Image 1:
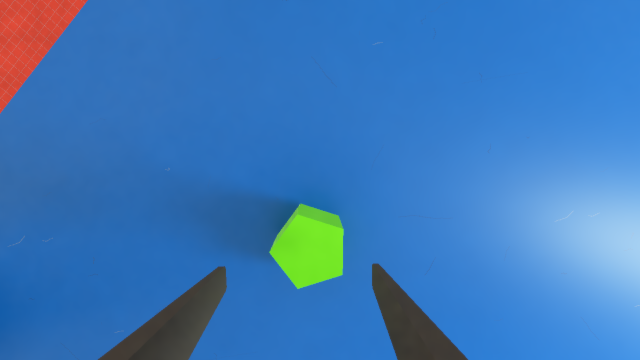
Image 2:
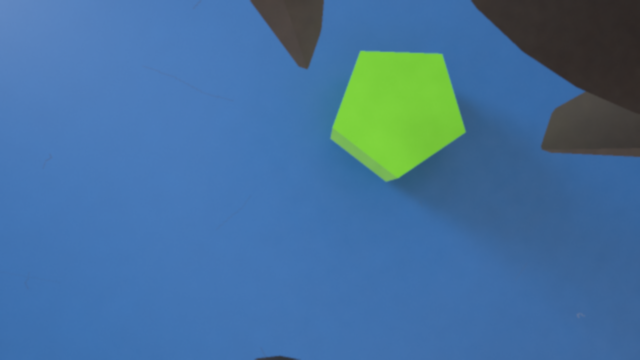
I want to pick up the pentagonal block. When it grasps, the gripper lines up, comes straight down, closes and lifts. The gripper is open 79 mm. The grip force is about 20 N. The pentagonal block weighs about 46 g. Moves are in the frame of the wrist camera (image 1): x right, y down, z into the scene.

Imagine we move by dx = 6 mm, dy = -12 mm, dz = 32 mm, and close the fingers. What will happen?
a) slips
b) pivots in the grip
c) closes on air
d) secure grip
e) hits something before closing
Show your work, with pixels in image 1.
Open fingertips: [254, 239] and [371, 237]
Their height above the table: 22 mm
Way in: clear.
The fingers overlap it by 11 mm from their tips.
Width at the pads: 46 mm
Once gripped, the pads press on it head-on.
Weight: about 46 g
Center of mass: [310, 242], 5 mm horizontally from the middle of where it's gripped
The pads can hold that.
Answer: d
